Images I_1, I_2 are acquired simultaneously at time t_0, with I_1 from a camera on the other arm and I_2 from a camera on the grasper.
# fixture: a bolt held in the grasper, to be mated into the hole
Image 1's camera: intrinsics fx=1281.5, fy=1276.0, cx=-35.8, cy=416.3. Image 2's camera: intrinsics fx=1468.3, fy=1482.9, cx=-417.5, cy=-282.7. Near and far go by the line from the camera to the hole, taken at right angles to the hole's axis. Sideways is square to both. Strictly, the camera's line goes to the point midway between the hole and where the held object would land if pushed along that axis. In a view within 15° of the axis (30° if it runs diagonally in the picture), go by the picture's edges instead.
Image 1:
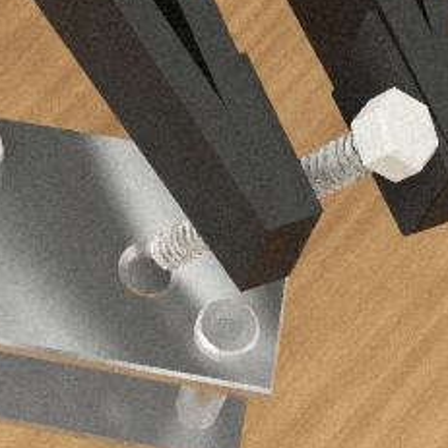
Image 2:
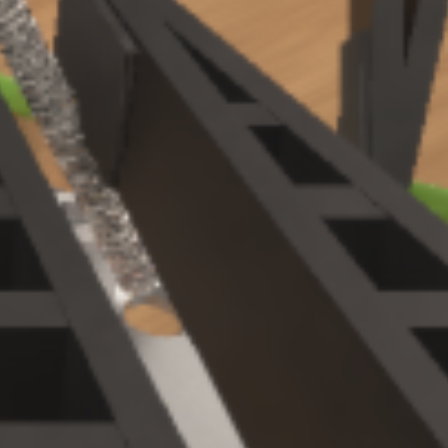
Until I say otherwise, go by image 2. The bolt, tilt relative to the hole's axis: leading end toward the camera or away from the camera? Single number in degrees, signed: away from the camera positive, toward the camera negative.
-5

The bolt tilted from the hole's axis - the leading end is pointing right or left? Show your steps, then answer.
Leading end at (142, 281)
20 mm back along its center line: (38, 77)
If it were straight, that would be at (170, 87)
The difference has a component of 133.7 px left
At about 12.95 px/mm, that's 133.7 / 12.95 = 10.3 mm
Its back end leans asin(10.3 / 20) = 31° that way, so its leading end points right
Answer: Right
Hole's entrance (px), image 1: (150, 268)
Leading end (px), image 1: (165, 252)
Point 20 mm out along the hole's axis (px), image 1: (174, 160)
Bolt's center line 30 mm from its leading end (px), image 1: (392, 136)
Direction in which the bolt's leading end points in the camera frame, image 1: [-0.48, 0.21, 0.85]
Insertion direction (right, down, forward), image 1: [0.03, 0.37, 0.93]
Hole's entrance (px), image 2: (154, 307)
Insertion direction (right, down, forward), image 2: [0.03, 0.92, 0.39]
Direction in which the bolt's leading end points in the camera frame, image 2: [0.47, 0.88, 0.06]
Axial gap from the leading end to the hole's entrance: 2.8 mm
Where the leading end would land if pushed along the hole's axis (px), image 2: (138, 306)
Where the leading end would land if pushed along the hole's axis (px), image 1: (162, 266)

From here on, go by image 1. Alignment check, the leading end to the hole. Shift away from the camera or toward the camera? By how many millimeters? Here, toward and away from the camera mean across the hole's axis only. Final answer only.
Toward, 0.6 mm

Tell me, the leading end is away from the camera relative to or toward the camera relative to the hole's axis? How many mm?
Away, 0.6 mm
